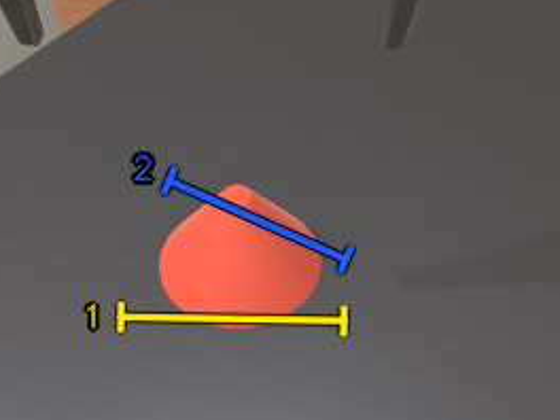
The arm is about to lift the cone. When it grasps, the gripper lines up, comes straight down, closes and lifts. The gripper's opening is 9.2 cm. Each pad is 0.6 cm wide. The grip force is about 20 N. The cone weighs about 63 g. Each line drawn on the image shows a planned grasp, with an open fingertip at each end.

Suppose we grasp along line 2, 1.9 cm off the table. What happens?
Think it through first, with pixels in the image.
Open fingertips: (169, 180) and (345, 259)
Way in: clear.
The fingers overlap it by 2.1 cm from their tips.
They meet a corner or a slope.
That's too steep for friction to hold.
Answer: It slips out of the fingers as they lift.
